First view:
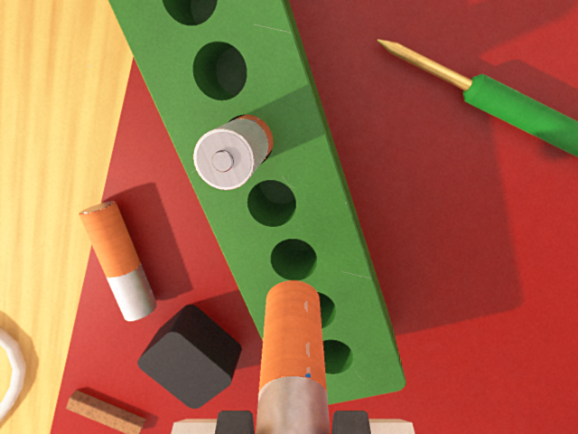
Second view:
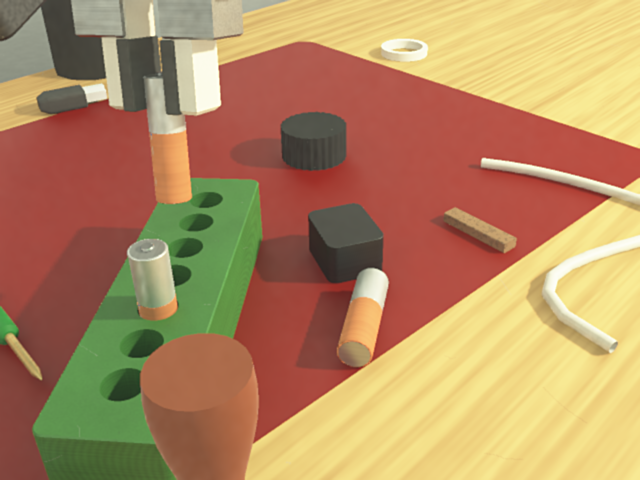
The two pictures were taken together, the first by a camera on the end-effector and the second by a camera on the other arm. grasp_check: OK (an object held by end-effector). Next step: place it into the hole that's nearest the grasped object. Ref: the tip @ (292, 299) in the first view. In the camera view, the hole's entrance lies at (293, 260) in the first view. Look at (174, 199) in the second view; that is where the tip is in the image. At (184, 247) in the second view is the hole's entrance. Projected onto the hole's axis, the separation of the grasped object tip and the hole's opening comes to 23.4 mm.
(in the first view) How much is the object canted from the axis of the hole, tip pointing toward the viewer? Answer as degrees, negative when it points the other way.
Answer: 10
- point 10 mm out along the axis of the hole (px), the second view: (182, 227)
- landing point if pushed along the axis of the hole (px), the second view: (181, 246)
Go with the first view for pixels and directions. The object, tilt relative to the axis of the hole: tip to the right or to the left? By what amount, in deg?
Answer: left, 7°
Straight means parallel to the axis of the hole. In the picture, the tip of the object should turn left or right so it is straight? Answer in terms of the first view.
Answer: right
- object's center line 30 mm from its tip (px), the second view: (167, 126)
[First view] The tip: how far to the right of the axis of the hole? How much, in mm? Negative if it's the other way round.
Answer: 1.9
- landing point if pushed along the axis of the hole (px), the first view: (299, 260)
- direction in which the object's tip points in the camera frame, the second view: [0.02, 0.94, 0.35]
